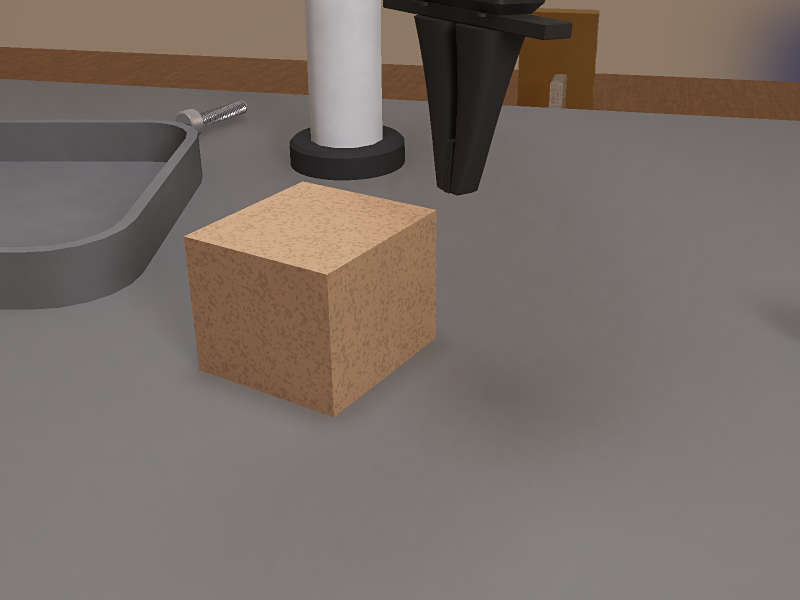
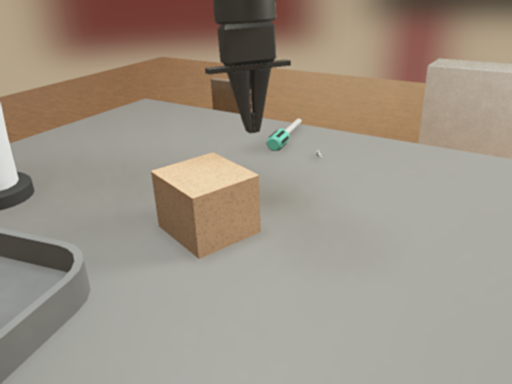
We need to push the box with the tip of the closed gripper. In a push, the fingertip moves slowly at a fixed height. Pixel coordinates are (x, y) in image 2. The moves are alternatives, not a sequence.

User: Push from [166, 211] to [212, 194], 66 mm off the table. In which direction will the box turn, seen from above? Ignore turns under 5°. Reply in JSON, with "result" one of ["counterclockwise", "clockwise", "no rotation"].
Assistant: {"result": "counterclockwise"}

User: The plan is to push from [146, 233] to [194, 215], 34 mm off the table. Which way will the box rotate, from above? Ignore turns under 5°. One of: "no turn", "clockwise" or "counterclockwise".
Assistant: counterclockwise

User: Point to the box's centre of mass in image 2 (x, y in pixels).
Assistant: [206, 201]

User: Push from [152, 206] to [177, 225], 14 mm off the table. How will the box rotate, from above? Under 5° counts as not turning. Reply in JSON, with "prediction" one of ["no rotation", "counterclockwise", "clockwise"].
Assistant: {"prediction": "counterclockwise"}
